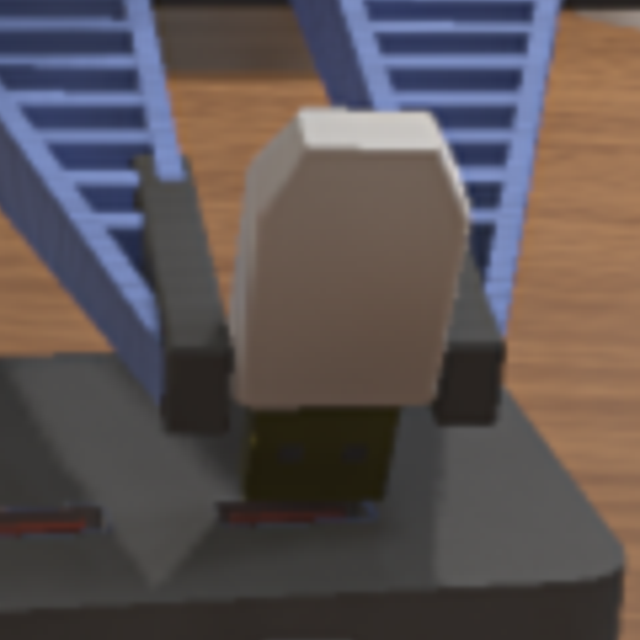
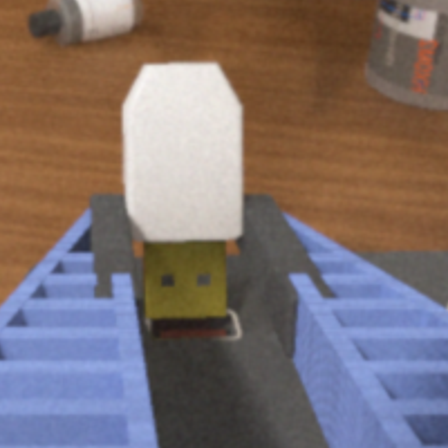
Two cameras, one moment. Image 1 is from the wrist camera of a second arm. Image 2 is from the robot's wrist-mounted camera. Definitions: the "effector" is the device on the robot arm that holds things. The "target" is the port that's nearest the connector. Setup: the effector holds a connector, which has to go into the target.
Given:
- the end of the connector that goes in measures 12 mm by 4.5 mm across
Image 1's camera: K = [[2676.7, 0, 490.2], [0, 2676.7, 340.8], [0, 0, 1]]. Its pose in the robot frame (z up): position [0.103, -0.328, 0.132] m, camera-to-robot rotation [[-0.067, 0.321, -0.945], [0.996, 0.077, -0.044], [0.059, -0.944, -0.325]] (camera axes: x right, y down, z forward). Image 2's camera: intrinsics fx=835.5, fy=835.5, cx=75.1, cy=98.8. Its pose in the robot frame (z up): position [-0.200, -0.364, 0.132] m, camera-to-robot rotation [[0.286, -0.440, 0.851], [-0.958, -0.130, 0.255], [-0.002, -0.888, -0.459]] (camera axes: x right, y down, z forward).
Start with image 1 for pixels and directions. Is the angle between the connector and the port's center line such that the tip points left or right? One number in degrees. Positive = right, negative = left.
-5
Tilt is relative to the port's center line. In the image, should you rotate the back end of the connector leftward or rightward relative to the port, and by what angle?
Leftward, 5°
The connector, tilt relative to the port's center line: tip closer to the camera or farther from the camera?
farther
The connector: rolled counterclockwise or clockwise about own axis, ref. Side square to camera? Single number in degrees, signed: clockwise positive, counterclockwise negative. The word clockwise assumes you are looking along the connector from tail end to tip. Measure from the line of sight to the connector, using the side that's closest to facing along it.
-14
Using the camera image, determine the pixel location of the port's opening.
(292, 510)
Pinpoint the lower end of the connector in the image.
(310, 484)
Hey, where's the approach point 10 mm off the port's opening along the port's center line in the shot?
(296, 398)
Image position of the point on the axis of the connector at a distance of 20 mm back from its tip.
(341, 301)
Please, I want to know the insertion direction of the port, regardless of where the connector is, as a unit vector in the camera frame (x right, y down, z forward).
[-0.06, 0.94, 0.33]
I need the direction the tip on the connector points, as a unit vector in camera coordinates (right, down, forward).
[-0.16, 0.75, 0.64]
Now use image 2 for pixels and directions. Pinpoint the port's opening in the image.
(193, 325)
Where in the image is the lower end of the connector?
(184, 313)
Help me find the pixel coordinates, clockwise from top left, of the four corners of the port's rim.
(149, 314), (231, 312), (238, 336), (152, 338)
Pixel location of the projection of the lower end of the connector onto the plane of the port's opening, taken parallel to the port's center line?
(183, 325)
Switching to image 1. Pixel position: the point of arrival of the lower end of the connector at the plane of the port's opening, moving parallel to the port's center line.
(309, 510)
